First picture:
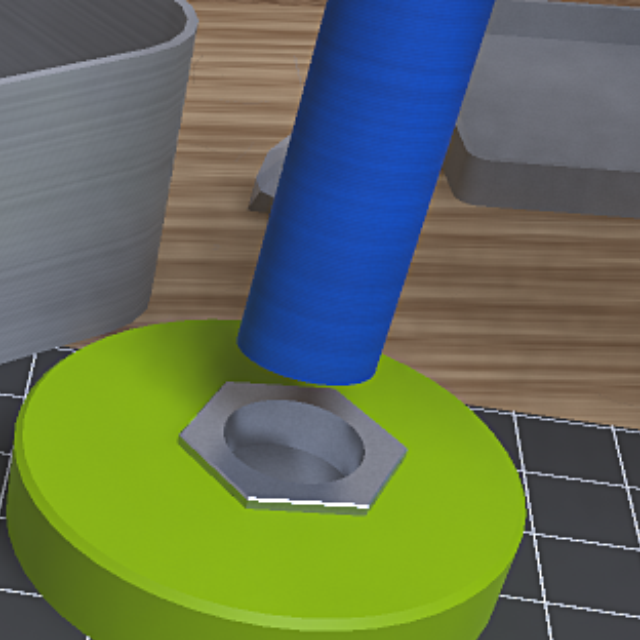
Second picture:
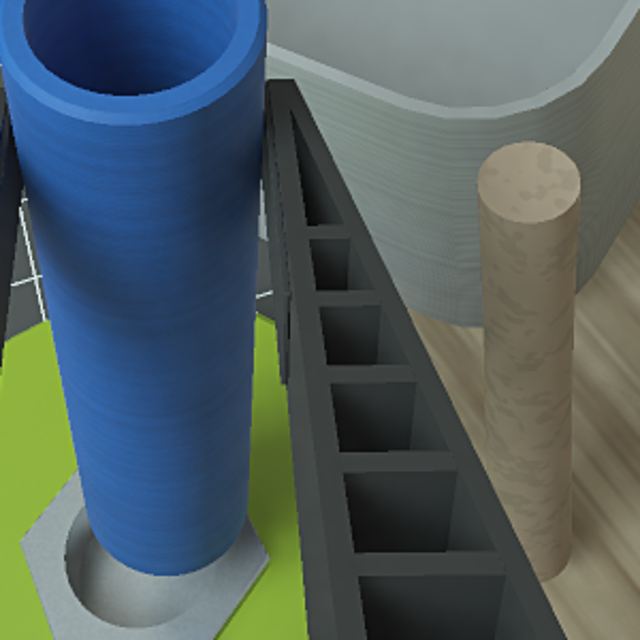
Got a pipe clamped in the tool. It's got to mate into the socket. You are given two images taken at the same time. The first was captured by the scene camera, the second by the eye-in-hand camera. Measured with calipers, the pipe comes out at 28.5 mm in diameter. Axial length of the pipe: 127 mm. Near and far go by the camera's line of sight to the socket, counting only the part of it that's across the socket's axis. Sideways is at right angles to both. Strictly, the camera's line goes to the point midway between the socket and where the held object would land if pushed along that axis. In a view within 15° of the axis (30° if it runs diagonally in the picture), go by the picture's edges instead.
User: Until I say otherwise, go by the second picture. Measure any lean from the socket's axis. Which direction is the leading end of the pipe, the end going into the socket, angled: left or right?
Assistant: left

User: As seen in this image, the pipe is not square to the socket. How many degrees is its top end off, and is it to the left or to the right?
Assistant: 8 degrees, to the right

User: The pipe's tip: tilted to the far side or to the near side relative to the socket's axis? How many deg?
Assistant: 5 deg to the far side

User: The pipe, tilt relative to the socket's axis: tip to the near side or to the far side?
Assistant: Far side
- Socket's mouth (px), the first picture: (293,440)
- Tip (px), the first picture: (305,353)
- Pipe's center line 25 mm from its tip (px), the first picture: (340,236)
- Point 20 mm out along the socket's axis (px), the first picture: (315,358)
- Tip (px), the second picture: (166,496)
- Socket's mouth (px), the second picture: (141,549)
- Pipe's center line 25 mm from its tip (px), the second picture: (161,434)
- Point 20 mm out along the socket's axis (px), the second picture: (116,505)
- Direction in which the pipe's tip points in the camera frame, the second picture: [0.06, 0.60, 0.80]
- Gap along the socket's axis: 15.7 mm
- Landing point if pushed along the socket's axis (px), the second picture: (183,531)
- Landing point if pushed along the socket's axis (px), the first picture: (289,417)

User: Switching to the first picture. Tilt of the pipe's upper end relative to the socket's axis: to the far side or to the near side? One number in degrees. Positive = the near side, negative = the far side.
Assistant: -9

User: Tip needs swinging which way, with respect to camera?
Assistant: Away from the camera.
